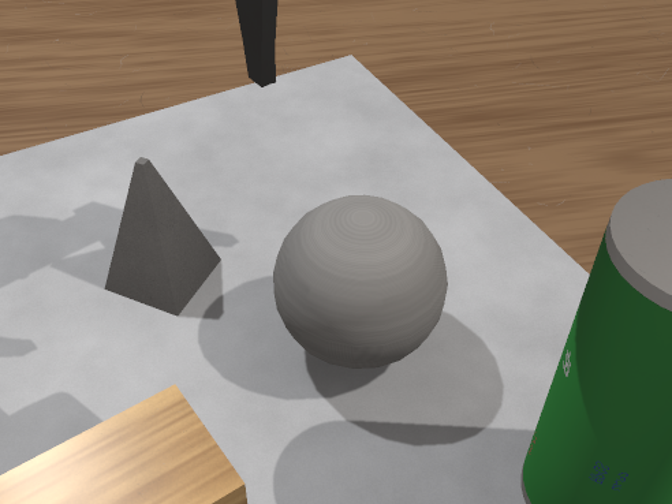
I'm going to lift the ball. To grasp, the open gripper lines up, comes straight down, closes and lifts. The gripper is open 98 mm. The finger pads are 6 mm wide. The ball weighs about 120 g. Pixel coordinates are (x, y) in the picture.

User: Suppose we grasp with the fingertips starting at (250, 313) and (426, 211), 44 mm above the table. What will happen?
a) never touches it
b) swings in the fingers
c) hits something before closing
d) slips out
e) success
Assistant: e
